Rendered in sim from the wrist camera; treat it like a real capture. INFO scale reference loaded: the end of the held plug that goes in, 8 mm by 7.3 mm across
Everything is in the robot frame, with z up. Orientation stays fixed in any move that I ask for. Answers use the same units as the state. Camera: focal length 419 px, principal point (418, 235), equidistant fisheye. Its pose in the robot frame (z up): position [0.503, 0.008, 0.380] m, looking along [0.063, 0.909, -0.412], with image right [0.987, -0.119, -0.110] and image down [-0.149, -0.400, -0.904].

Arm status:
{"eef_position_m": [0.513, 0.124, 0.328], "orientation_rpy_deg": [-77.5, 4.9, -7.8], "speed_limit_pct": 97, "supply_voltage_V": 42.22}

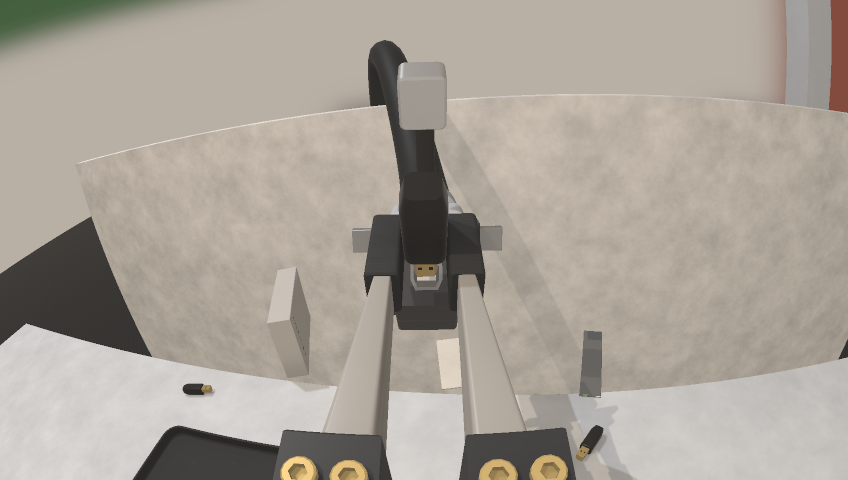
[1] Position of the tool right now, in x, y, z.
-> [0.513, 0.124, 0.328]
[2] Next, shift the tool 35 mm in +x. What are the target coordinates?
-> [0.548, 0.124, 0.328]
